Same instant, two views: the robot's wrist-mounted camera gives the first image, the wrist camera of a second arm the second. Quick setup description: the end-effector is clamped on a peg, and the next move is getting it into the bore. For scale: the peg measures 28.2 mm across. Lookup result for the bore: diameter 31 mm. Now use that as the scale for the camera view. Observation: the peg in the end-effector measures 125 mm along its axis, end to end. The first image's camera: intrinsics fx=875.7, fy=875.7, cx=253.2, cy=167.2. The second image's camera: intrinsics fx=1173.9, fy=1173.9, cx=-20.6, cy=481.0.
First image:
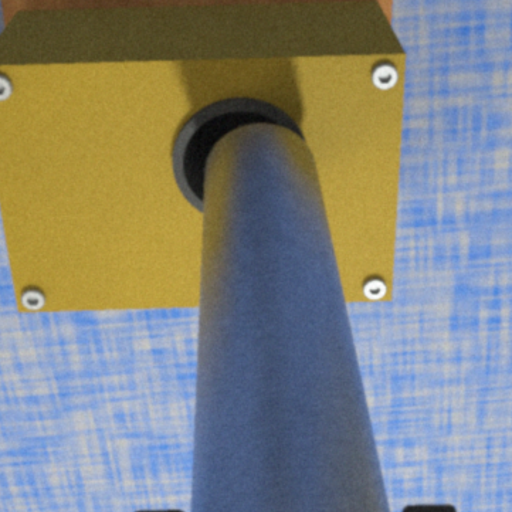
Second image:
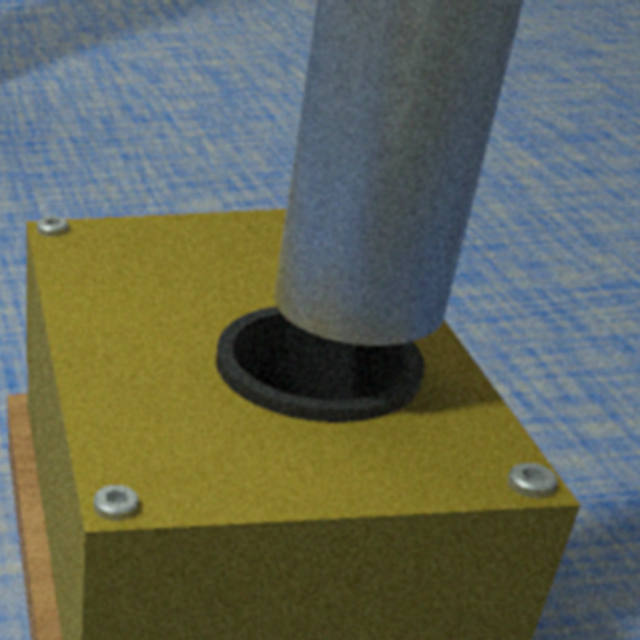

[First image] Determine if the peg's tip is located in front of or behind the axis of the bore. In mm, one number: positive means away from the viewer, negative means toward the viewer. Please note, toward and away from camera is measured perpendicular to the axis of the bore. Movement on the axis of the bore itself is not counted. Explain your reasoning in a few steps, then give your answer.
The first image: tip at [260, 174], bore at [240, 164]
The second image: tip at [358, 301], bore at [319, 353]
Let g be the gap along the axis, d the offset away from the first image's camera, and s the offset to the right in the first image
s ≈ 5.1 mm
In the first image it looks 2.7 mm out along the axis: 0.44 g + 0.9 d - 0.02 s = 2.7
In the second image it looks 9.5 mm out along the axis: 0.86 g - 0.18 d - 0.47 s = 9.5
Solving: g = 13.1 mm, d = -3.3 mm
=> -3.3
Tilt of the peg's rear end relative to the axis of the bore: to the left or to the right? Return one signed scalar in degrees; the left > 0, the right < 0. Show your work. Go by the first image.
Tip at [260, 174]
50 mm back along its center line: [270, 286]
If it were straight, that would be at [268, 287]
The difference has a component of 2.2 px to the right
At about 4.97 px/mm, that's 2.2 / 4.97 = 0.4 mm
Its rear end leans asin(0.4 / 50) = 0° that way
=> 0
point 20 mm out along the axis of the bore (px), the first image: [241, 200]
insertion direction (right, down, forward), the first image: [-0.02, -0.45, 0.89]
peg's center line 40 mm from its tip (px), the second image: [404, 66]
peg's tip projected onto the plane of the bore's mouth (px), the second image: [346, 367]
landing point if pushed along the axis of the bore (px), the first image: [259, 152]
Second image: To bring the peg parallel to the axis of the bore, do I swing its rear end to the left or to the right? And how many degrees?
0°
